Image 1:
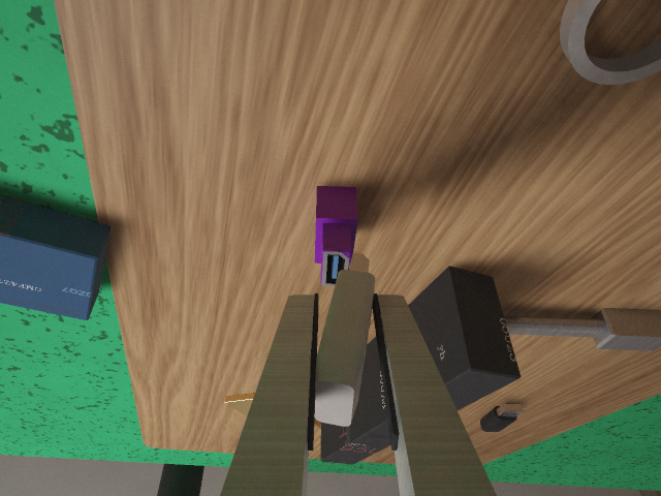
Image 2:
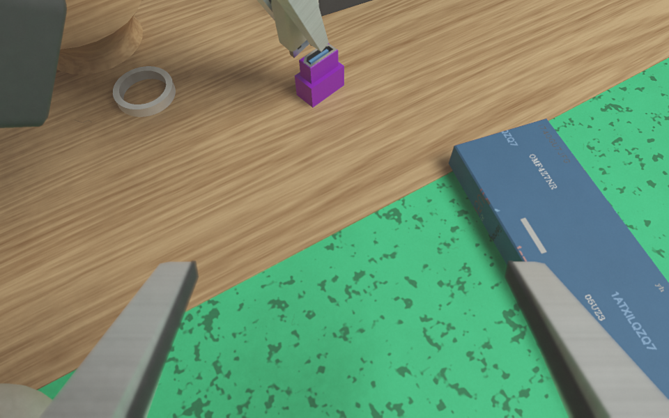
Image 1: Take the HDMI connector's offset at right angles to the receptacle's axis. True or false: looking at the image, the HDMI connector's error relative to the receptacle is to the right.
True
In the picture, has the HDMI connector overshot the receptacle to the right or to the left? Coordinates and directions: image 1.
It has overshot to the right.
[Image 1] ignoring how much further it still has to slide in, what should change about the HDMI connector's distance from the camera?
make it farther
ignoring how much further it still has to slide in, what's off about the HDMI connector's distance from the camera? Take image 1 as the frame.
it's too close
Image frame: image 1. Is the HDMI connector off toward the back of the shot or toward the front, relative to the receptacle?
Toward the front
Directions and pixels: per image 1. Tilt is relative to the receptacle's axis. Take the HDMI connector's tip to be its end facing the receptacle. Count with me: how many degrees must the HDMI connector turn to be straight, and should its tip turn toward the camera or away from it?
12 degrees, toward the camera.
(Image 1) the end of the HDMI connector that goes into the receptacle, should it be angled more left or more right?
left
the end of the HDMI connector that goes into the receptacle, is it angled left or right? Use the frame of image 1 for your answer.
right
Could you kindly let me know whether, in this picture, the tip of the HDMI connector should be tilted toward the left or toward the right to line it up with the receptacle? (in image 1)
The tip should be tilted toward the left.
